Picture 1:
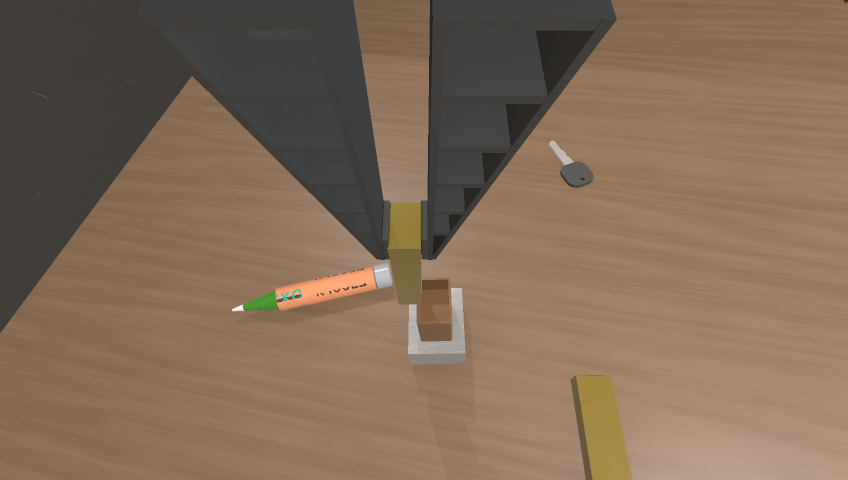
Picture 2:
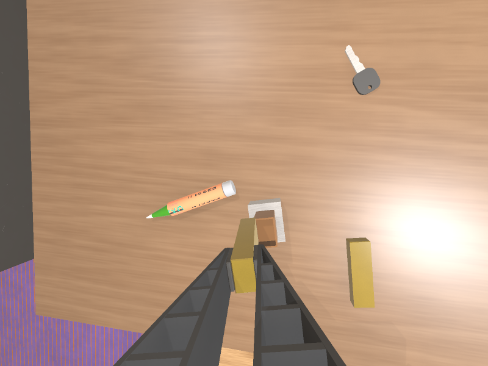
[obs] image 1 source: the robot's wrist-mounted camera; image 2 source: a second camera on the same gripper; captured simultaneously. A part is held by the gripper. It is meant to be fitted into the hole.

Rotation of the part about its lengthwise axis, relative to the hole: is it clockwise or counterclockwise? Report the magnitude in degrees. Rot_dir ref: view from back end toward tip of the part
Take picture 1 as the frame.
0°

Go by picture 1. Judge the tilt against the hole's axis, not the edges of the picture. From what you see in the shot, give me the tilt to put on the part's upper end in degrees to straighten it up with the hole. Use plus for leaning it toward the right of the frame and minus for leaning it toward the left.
-3°

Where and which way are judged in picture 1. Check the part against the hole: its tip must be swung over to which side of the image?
Right

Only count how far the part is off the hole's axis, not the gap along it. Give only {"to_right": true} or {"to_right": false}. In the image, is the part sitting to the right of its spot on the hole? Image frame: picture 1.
{"to_right": false}

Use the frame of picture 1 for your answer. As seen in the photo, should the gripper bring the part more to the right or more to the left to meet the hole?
It should bring it more to the right.

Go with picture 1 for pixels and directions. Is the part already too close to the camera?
No

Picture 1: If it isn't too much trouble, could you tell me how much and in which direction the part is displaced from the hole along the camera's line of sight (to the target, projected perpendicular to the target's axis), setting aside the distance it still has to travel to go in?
7.9 mm away from the camera

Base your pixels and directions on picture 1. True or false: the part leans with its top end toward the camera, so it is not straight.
True
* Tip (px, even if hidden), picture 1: x=410, y=286
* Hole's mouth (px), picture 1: x=433, y=299
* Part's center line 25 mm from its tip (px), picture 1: x=408, y=269
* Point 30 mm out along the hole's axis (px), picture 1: x=431, y=276
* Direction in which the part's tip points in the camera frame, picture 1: [0.00, 0.44, 0.90]
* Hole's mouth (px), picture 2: x=265, y=233
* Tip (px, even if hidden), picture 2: x=249, y=229
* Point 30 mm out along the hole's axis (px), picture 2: x=263, y=245
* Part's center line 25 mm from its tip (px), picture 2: x=248, y=241
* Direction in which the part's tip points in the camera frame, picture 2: [0.07, -0.16, 0.99]
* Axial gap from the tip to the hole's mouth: 0.46 cm
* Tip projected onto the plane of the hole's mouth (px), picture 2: x=250, y=227
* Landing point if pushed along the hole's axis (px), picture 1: x=411, y=290

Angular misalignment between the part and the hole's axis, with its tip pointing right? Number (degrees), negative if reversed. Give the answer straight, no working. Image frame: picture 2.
-5

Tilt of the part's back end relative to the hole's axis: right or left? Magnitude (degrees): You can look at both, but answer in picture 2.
5° right
